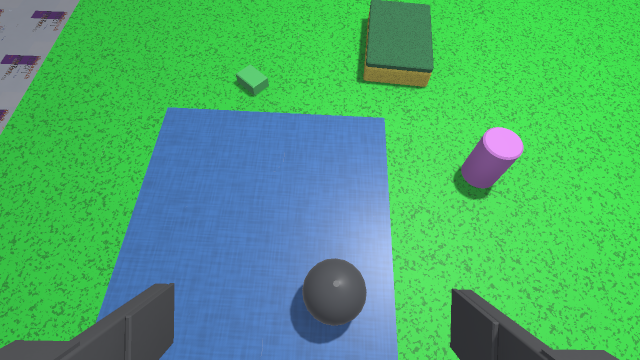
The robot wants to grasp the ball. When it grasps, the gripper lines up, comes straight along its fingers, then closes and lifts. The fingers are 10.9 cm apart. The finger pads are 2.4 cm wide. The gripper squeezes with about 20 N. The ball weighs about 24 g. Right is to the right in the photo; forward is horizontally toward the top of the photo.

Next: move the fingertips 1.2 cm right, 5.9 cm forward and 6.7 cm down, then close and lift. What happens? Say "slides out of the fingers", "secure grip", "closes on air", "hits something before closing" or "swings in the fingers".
closes on air

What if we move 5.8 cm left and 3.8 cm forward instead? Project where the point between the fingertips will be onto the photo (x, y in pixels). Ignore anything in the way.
[184, 223]

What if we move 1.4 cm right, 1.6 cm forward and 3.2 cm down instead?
[341, 291]
